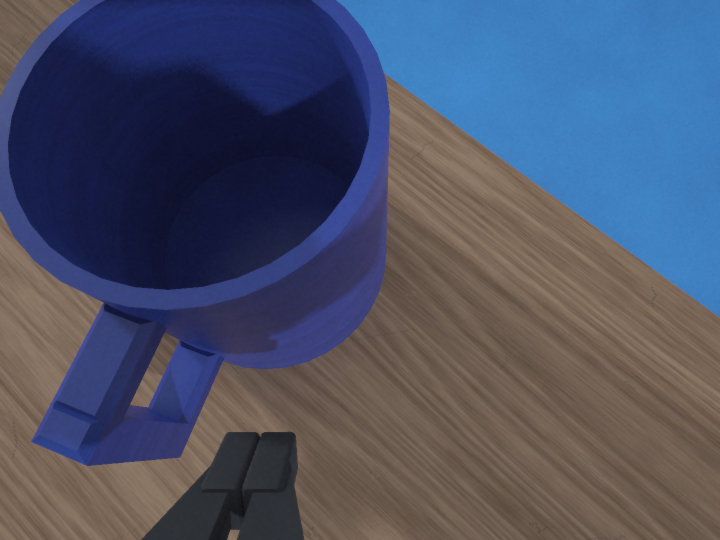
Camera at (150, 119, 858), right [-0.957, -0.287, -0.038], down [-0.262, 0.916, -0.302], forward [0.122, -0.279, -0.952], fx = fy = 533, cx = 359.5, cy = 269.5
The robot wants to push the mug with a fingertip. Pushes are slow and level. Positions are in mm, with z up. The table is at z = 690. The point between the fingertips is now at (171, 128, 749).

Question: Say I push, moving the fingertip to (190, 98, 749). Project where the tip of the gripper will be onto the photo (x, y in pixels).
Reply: (226, 282)

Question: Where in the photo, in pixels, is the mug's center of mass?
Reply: (238, 232)

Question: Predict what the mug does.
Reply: It slides along with almost no turn.
